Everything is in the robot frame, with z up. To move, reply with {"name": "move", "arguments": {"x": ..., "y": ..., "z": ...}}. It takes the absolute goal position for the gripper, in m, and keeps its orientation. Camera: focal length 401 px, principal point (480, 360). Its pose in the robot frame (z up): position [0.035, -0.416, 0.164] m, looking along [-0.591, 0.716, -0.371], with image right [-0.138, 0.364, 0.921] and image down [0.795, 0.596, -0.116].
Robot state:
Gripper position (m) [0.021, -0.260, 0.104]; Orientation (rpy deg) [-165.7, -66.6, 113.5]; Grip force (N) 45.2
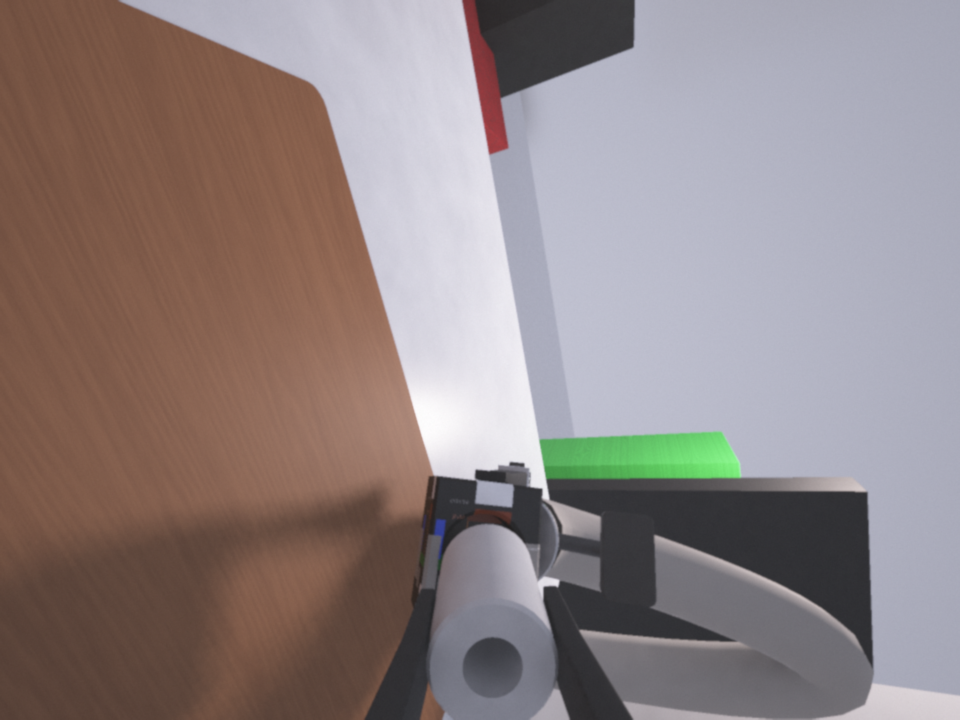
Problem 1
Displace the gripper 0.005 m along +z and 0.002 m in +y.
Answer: {"name": "move", "arguments": {"x": 0.021, "y": -0.258, "z": 0.109}}
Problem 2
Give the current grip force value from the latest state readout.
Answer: 45.2 N
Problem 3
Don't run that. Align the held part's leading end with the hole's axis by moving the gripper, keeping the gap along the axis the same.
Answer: {"name": "move", "arguments": {"x": 0.019, "y": -0.259, "z": 0.106}}
